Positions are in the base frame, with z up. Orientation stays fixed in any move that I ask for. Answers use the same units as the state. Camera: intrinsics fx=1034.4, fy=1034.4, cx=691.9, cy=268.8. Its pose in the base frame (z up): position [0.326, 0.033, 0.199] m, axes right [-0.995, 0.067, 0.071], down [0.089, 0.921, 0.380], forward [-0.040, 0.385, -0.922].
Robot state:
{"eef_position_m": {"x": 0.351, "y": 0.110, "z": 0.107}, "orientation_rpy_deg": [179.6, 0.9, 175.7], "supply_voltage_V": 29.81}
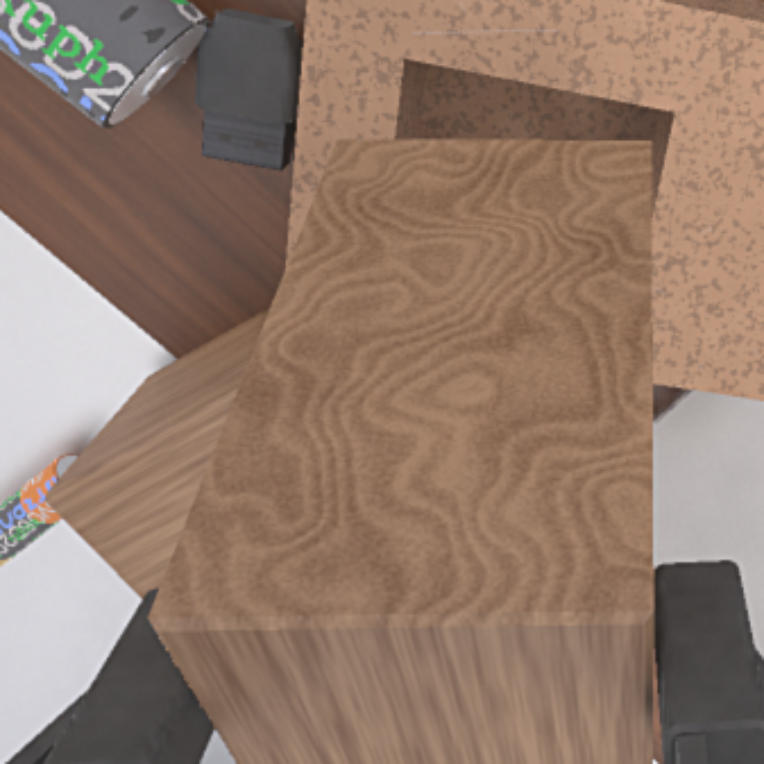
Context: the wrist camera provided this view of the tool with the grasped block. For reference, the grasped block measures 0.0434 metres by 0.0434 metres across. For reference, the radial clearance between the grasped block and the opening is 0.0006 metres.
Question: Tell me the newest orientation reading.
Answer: [179.6, 0.9, 175.7]
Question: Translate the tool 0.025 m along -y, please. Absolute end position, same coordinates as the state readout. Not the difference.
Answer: {"x": 0.351, "y": 0.085, "z": 0.107}
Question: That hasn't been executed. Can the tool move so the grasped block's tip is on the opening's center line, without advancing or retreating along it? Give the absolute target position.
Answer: {"x": 0.351, "y": 0.110, "z": 0.107}
